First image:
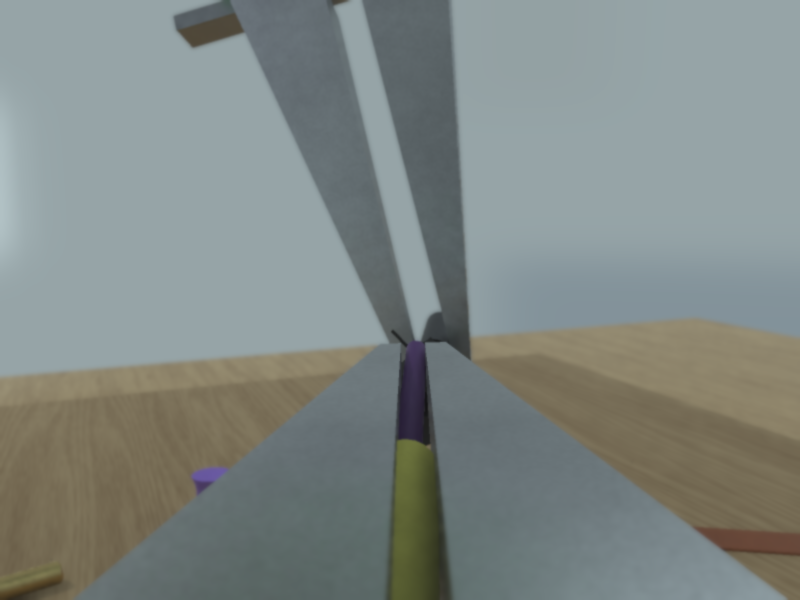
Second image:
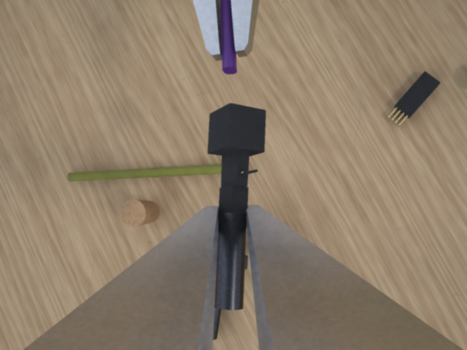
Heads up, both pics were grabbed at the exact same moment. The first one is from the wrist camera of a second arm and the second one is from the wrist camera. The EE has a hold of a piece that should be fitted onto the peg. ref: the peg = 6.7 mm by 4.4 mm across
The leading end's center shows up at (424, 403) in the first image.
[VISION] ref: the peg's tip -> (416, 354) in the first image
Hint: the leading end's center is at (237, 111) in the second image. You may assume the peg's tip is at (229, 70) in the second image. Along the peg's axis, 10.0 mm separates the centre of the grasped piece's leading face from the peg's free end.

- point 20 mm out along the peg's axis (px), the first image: (418, 331)
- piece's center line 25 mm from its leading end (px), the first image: (431, 370)
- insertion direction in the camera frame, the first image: [-0.04, 0.22, -0.97]
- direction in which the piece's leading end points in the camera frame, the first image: [-0.11, 0.24, -0.97]
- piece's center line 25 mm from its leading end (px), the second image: (234, 178)
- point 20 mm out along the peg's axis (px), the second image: (231, 128)
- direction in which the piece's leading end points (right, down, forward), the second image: [0.04, -0.99, 0.13]
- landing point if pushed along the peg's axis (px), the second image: (236, 85)
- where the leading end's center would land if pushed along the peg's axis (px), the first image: (423, 418)
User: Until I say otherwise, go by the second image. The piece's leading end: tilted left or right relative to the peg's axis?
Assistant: right
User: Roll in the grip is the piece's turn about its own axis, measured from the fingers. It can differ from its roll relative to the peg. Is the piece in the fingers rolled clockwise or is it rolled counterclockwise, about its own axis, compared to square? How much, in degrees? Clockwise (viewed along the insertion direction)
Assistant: 28° clockwise
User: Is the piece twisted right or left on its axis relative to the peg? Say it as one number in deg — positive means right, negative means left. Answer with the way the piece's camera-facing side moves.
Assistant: +42
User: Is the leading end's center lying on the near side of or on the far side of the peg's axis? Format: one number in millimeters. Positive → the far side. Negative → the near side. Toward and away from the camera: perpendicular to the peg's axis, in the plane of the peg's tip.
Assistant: +15
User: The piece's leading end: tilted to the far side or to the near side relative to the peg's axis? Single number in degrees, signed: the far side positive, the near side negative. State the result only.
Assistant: 0
